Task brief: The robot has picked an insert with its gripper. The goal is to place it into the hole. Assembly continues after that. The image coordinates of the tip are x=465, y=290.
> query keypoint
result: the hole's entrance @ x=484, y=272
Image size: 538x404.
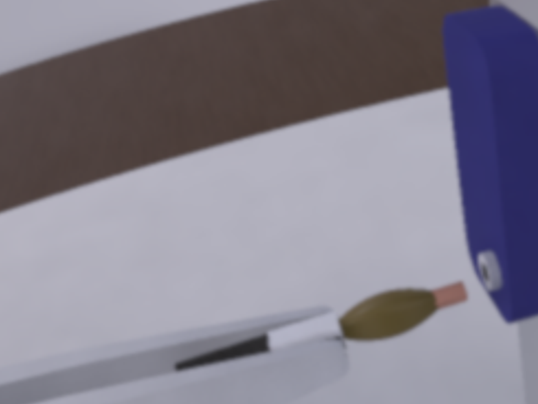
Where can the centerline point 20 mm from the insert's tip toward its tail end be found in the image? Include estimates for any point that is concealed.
x=378, y=317

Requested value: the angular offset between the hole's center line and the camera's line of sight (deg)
77.7

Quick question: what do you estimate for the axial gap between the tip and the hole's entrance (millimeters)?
6.0

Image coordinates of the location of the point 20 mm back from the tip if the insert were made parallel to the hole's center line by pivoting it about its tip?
x=378, y=314

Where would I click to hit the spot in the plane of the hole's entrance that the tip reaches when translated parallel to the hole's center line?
x=490, y=283

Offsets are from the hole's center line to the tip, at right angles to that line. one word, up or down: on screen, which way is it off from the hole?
down

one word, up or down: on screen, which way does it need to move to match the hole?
up

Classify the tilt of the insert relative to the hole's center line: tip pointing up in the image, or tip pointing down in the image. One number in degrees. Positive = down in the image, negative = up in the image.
-1.9

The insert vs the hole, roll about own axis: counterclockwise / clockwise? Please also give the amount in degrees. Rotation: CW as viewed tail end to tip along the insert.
Can't tell exactly from this view: probably between 1.0° clockwise and 48.0° counterclockwise. A closer look or another angle would help.

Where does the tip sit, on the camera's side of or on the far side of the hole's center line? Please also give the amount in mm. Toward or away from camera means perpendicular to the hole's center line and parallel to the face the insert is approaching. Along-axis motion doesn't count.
Can't tell exactly from this view: somewhere between 8.0 mm to the camera's side and 3.0 mm to the far side. A closer look or another angle would help.

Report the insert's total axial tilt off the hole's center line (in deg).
3.6
